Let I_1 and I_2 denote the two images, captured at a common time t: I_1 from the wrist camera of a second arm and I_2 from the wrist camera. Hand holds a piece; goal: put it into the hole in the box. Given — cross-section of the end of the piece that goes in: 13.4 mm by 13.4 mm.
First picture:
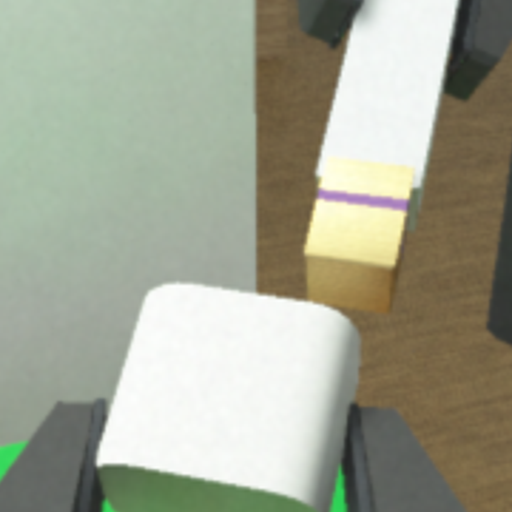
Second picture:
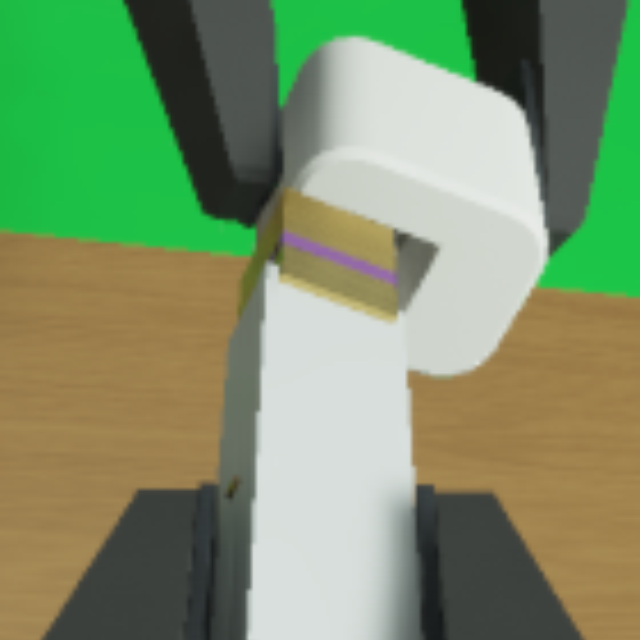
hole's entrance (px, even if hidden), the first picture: (278, 345)
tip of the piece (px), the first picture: (348, 286)
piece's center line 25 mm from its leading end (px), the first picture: (377, 156)
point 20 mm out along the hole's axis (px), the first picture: (304, 240)
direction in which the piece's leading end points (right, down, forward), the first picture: [-0.23, 0.90, -0.36]
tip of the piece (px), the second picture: (316, 251)
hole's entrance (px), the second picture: (368, 270)
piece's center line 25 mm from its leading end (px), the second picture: (314, 379)
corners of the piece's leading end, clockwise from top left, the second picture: (286, 187), (389, 227), (343, 312), (244, 275)
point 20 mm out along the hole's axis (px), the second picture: (370, 367)
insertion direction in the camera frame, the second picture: [0.01, -0.68, 0.74]
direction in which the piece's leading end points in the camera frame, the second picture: [0.00, -0.67, 0.74]
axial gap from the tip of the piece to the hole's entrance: 0.009 m
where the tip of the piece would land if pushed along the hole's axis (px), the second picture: (316, 210)
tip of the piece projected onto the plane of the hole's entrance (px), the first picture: (337, 337)
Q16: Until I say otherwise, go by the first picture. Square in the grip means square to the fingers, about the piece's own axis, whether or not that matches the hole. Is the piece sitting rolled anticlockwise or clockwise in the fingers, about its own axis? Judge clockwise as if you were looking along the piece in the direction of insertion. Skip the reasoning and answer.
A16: clockwise
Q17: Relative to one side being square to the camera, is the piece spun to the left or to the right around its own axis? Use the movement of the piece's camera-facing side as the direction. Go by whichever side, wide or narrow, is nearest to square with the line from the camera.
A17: left
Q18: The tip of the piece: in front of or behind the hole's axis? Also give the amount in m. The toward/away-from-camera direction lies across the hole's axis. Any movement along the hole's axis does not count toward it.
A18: 0.007 m in front
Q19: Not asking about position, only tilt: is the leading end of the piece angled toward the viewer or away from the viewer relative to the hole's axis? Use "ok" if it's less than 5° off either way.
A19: ok
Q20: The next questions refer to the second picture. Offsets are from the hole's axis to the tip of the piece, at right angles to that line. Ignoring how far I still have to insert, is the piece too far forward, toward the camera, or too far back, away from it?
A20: It's too far forward.
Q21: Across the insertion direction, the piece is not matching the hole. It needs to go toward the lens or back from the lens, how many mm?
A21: Back from the lens, 9 mm.
